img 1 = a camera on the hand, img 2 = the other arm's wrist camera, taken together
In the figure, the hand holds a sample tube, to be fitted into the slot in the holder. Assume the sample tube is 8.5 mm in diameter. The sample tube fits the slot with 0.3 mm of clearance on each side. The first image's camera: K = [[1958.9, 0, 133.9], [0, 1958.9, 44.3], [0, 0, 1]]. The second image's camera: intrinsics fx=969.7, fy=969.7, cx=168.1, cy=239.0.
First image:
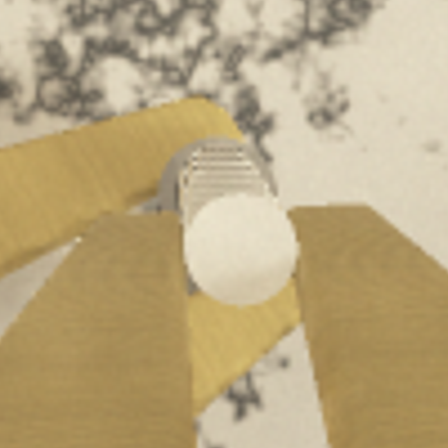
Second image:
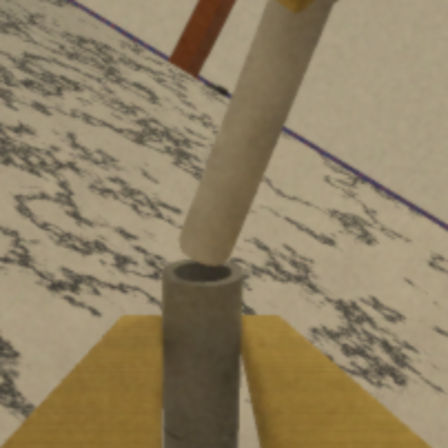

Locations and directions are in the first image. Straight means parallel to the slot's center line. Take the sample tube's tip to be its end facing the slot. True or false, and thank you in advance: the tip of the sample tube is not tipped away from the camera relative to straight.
False
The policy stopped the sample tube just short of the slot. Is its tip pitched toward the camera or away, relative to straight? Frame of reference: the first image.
Its tip is pitched away from the camera.
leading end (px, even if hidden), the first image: (218, 184)
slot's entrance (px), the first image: (217, 193)
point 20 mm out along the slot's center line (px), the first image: (224, 137)
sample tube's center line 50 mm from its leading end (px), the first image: (237, 240)
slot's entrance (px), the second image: (202, 271)
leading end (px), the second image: (202, 251)
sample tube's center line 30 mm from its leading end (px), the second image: (271, 75)
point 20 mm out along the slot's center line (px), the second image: (204, 146)
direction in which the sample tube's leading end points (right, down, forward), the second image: [-0.31, 0.83, 0.47]
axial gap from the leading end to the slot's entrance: 3.4 mm
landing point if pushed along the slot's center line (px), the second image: (202, 271)
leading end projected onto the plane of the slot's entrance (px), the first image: (217, 193)
